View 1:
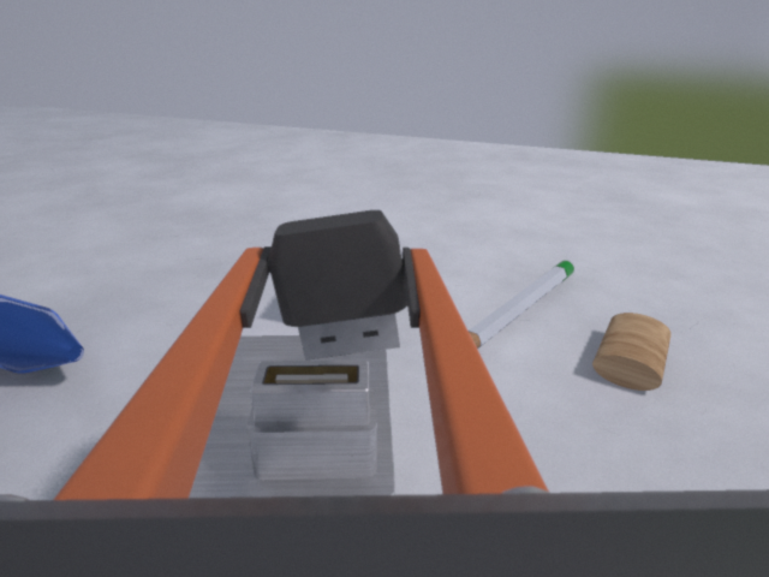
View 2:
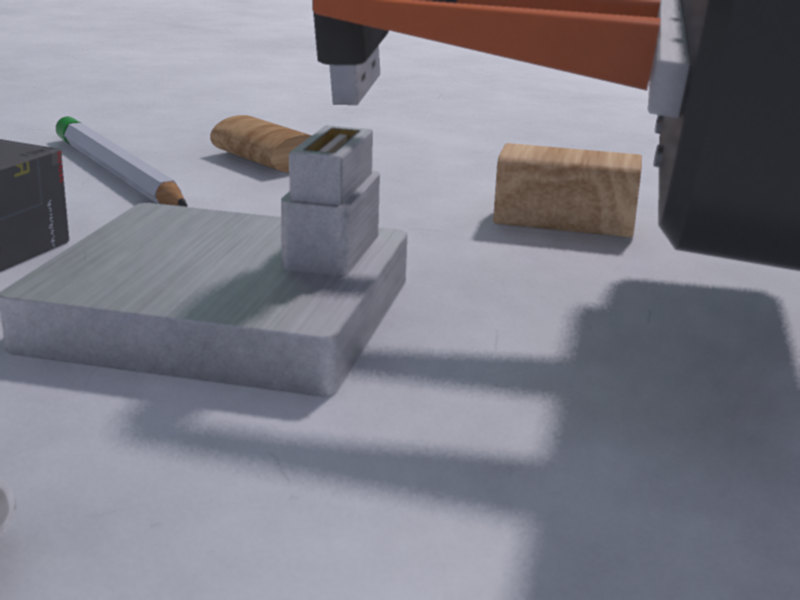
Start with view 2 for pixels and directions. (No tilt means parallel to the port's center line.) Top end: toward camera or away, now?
toward
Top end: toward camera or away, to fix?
away
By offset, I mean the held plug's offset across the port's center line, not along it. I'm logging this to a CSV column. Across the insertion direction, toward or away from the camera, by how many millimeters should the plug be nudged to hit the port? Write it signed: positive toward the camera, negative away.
9.7
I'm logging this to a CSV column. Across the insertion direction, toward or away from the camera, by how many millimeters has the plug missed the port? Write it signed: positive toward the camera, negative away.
-9.7
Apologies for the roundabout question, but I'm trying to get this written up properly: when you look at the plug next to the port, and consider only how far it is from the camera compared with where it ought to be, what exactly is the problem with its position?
It's too far from the camera
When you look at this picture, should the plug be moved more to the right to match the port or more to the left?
left
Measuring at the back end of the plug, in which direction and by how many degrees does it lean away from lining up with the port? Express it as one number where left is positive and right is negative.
+5°
